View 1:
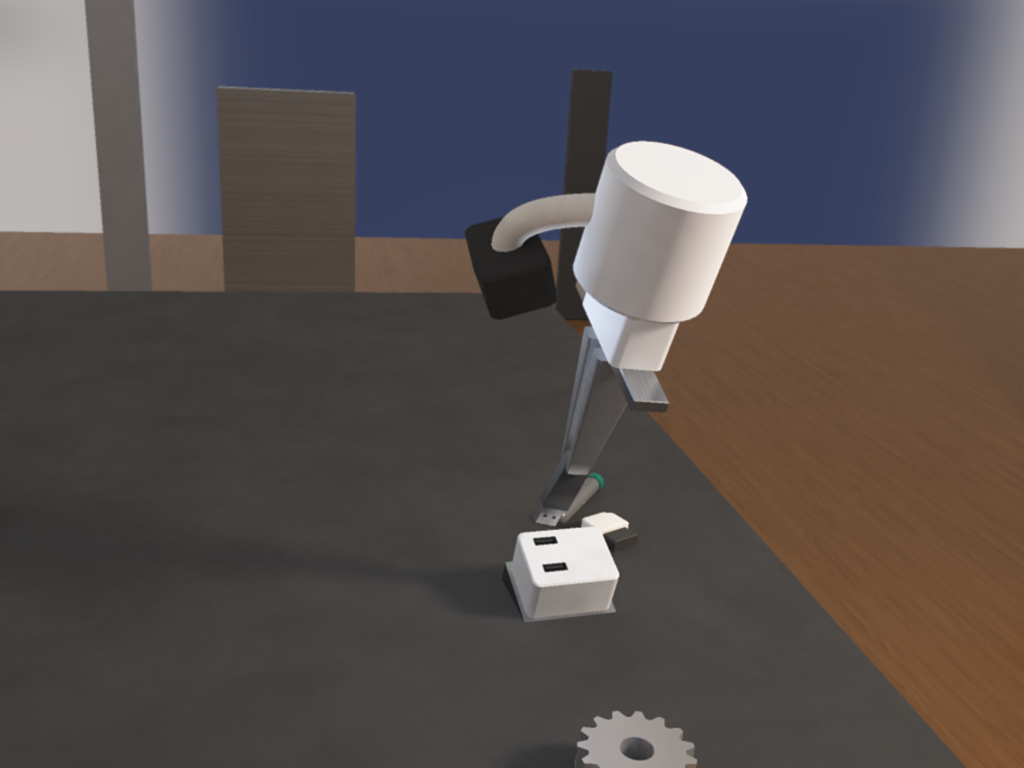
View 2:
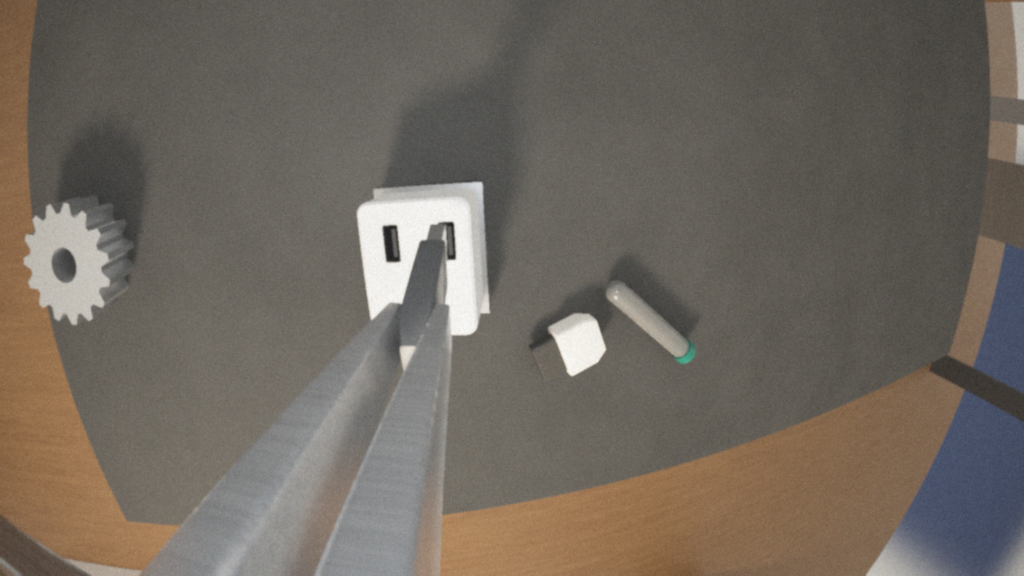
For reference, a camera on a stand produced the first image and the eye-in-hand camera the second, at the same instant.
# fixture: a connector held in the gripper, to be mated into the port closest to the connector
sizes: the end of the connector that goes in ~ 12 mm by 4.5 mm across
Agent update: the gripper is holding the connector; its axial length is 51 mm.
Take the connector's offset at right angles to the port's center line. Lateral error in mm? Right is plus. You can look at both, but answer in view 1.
-3.0 mm
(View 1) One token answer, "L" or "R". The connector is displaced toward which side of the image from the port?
L
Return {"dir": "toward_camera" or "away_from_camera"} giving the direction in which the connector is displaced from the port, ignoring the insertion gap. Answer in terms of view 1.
{"dir": "toward_camera"}
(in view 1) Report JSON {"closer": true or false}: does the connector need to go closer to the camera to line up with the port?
{"closer": false}
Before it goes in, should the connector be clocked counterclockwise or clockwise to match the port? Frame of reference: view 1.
counterclockwise
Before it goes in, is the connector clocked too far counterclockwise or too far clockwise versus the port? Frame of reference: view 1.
clockwise
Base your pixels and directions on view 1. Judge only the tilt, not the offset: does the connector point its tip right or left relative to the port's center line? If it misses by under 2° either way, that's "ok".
left
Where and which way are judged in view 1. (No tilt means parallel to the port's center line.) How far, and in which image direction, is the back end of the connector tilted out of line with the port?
14° to the right
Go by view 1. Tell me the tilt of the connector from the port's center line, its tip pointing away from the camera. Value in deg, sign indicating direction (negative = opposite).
-9
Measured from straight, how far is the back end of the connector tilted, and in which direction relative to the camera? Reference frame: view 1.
9°, away from the camera
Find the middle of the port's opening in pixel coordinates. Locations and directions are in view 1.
(545, 540)
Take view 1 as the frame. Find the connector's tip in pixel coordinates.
(544, 521)
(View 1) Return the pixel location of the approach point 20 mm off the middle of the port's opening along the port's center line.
(551, 514)
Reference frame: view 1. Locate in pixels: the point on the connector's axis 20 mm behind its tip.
(560, 493)
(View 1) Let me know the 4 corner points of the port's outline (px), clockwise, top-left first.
(532, 538), (555, 536), (557, 543), (535, 545)
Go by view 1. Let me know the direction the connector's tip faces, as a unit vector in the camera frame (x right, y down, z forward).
[-0.40, 0.79, 0.46]
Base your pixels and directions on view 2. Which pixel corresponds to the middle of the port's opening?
(447, 241)
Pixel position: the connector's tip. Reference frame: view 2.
(438, 241)
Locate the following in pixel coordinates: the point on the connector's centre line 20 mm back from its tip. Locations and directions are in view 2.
(430, 280)
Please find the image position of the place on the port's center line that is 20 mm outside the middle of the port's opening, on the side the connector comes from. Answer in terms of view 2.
(435, 257)
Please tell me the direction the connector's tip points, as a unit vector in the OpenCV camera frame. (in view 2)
[-0.03, -0.57, 0.82]
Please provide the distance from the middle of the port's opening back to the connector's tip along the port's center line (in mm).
14.9 mm
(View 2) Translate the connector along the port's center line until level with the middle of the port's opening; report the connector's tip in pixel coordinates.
(447, 231)
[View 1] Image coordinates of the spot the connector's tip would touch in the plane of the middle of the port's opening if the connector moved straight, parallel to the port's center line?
(539, 541)
